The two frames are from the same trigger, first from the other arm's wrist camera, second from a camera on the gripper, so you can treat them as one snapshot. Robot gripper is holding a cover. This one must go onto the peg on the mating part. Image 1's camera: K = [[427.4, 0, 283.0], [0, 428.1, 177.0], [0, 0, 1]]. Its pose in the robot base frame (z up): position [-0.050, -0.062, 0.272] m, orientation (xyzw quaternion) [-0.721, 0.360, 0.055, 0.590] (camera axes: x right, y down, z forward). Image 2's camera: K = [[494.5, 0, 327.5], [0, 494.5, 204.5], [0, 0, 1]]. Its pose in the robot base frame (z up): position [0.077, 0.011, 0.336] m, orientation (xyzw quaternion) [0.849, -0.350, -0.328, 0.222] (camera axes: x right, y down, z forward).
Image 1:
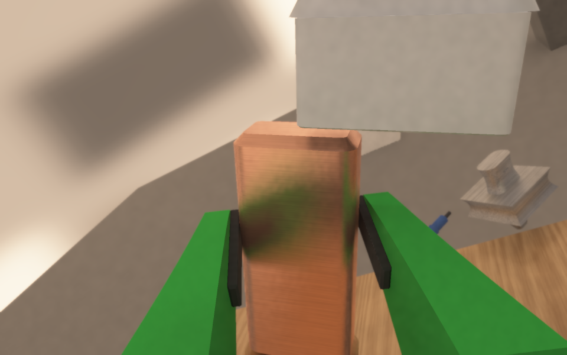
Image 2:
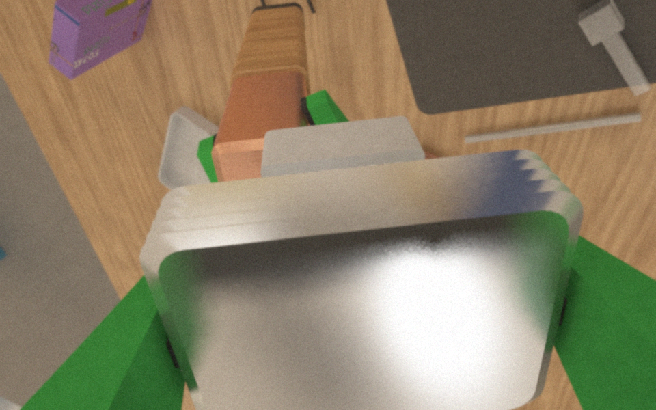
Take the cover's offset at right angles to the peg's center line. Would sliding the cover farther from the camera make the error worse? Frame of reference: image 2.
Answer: No
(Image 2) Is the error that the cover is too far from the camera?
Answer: No
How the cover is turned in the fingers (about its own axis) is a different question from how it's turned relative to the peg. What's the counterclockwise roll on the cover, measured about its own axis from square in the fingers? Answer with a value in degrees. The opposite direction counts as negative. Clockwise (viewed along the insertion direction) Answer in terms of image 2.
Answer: 0
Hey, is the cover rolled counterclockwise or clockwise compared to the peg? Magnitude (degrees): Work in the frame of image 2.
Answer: 0°
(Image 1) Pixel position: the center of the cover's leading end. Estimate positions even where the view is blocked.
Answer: (398, 115)
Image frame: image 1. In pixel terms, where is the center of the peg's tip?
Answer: (298, 128)
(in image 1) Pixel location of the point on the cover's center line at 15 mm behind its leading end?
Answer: (404, 27)
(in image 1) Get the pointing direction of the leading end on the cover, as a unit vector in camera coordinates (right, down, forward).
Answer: [0.03, 0.93, 0.37]
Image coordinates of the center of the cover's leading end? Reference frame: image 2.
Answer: (339, 166)
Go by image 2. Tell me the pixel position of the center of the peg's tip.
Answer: (262, 167)
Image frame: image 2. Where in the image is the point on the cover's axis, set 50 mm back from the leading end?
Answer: (365, 318)
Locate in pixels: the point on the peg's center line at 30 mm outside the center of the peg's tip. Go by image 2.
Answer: (254, 240)
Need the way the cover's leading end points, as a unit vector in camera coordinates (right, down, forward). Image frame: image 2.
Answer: [-0.06, -0.54, 0.84]
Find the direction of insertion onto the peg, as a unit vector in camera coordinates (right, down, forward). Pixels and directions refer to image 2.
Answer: [-0.06, -0.54, 0.84]
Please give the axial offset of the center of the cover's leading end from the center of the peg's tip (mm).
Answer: 3 mm
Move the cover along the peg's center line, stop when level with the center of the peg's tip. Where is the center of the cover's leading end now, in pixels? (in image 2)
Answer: (338, 160)
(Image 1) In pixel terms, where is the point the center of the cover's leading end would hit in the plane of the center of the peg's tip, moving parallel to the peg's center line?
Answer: (397, 133)
